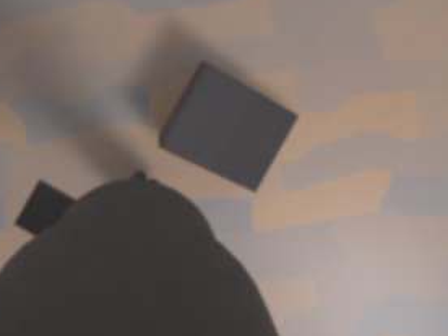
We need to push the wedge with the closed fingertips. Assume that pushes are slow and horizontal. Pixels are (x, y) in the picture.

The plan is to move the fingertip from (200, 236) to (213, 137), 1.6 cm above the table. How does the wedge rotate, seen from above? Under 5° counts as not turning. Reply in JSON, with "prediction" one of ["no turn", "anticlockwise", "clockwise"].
{"prediction": "no turn"}

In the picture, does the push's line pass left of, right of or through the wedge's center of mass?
Through it

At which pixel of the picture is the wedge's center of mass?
(216, 120)

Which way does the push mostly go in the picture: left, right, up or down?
up
